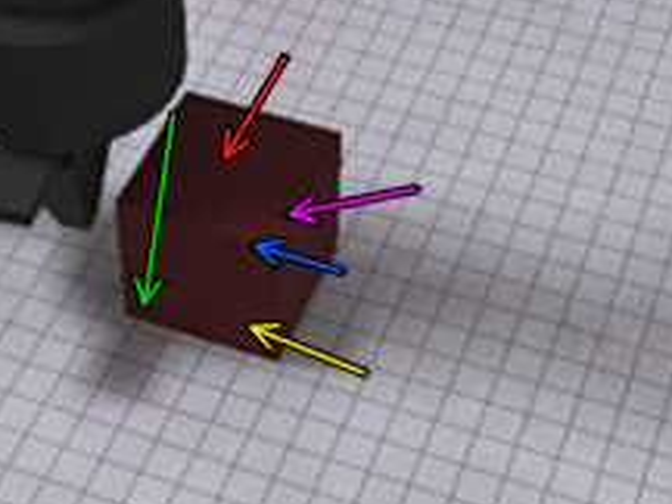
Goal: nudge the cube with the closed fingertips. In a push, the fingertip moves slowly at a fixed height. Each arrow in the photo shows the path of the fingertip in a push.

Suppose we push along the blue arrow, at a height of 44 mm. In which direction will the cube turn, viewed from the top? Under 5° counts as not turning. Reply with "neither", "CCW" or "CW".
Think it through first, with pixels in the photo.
The push goes from [341, 271] to [256, 245].
In the photo, it goes mostly left.
The center of mass is at [231, 225]. Projected to the push's height, it's at [230, 176].
The push's line passes below the center of mass.
Pushing left, below the center of mass, turns it clockwise.
Answer: CW
